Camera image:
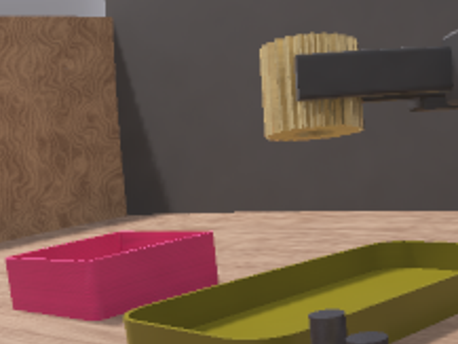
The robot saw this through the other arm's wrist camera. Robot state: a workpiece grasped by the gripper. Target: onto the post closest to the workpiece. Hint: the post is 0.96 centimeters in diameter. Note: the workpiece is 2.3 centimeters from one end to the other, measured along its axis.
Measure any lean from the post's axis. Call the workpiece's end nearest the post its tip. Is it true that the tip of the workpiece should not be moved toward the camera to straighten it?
Yes
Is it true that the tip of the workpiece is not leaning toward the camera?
No
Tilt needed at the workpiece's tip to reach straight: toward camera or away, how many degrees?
Away, 7°
